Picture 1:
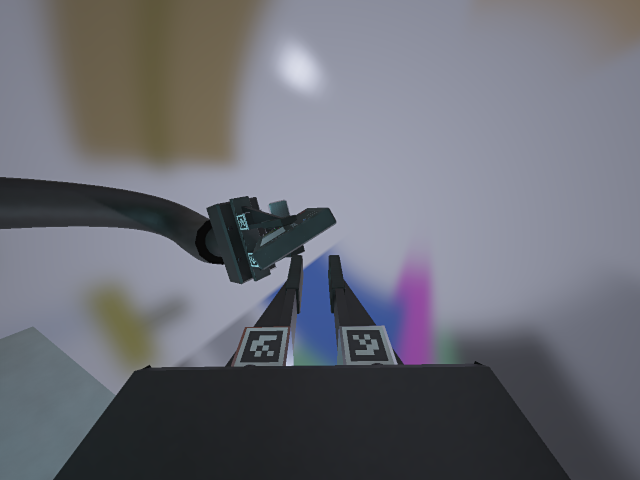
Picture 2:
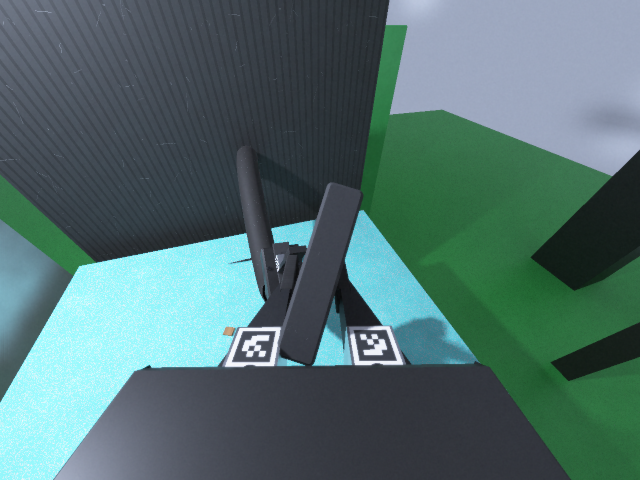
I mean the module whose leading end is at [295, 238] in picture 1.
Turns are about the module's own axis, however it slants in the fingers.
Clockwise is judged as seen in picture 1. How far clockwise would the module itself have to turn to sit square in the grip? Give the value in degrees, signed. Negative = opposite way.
18
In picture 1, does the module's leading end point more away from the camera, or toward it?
Toward
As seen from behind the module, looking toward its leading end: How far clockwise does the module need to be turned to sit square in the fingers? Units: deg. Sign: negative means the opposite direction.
-18
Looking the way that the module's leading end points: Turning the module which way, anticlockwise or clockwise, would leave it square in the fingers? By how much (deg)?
18° anticlockwise
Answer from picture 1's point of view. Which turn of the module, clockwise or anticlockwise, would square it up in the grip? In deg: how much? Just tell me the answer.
18° clockwise
